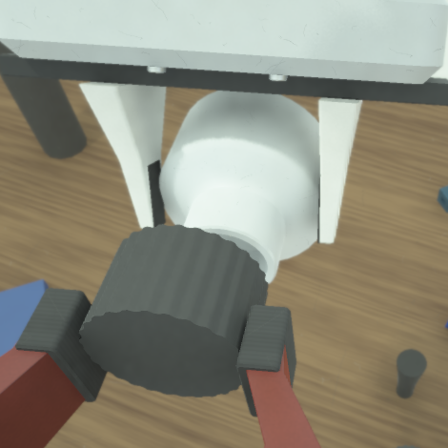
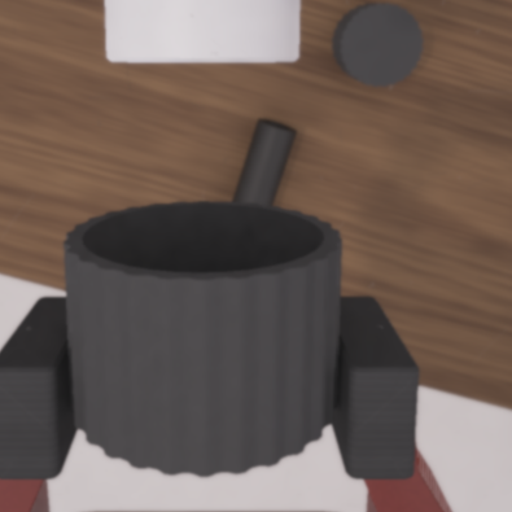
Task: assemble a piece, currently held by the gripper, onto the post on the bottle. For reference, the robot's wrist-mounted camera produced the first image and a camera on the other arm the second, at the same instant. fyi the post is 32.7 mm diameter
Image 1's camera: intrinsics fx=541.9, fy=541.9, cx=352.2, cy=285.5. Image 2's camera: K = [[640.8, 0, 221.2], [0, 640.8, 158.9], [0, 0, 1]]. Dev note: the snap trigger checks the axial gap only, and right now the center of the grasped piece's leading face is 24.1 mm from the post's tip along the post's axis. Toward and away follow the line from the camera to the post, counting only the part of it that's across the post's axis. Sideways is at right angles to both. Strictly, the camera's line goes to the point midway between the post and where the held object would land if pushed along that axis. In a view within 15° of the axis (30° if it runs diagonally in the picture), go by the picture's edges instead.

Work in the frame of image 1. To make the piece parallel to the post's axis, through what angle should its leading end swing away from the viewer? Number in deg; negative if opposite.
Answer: 0
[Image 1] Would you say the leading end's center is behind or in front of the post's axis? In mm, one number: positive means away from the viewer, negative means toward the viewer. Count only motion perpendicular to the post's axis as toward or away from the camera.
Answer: -21.1
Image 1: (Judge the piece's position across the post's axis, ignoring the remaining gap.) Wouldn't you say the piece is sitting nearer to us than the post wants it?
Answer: Yes
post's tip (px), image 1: (226, 262)
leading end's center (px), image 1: (194, 277)
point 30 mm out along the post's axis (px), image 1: (202, 341)
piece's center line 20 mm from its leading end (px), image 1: (172, 341)
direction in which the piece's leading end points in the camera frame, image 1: [0.08, -0.78, 0.62]
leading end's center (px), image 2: (203, 232)
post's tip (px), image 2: (203, 60)
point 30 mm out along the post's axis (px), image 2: (204, 229)
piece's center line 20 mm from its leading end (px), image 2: (204, 361)
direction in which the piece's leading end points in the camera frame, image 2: [0.00, -0.99, -0.17]
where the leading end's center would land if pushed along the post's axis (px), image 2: (202, 63)
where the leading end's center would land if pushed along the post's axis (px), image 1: (216, 212)
